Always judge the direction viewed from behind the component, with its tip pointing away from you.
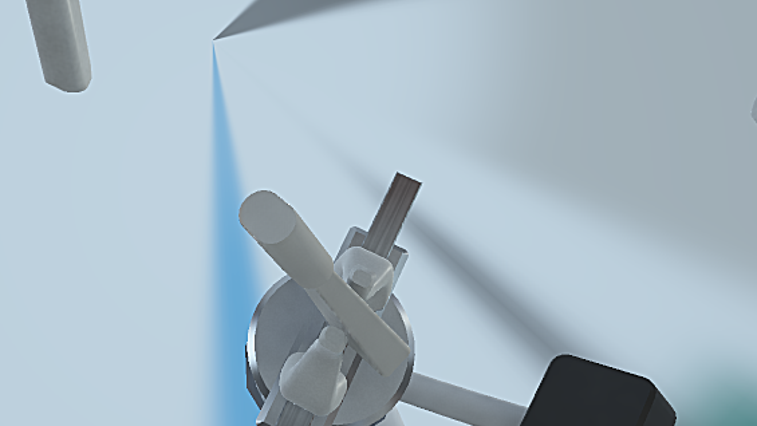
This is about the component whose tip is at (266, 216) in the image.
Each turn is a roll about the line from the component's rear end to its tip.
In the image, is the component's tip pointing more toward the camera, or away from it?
toward
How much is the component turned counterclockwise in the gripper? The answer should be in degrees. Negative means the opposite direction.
19
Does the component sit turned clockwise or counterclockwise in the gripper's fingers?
counterclockwise
